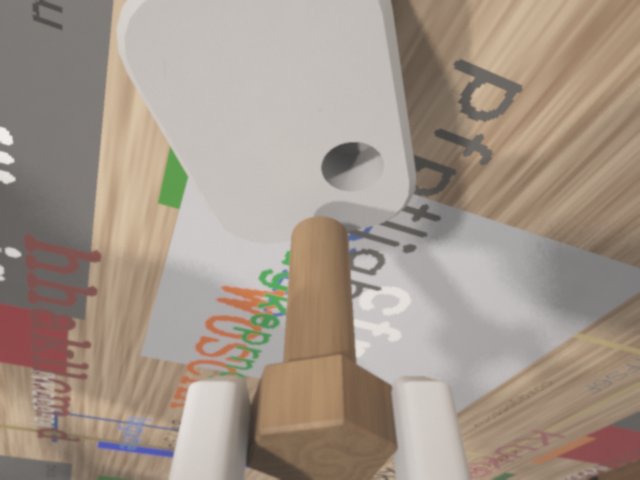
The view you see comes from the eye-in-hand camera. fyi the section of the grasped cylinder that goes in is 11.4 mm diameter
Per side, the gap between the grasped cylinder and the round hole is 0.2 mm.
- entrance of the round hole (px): [352, 167]
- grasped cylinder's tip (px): [319, 238]
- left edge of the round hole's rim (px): [321, 168]
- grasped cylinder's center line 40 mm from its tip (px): [319, 435]
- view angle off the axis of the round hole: 39°
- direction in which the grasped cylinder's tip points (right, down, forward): [0.00, -0.68, 0.73]
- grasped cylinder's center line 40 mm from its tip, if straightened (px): [318, 444]
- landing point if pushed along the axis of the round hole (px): [319, 215]
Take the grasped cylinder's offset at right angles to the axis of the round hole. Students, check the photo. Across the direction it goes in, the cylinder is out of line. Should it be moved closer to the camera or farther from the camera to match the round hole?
Closer
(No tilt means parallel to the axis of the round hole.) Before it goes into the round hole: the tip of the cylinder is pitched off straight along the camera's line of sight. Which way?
Away from the lens
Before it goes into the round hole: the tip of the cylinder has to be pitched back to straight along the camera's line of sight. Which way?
Toward the lens
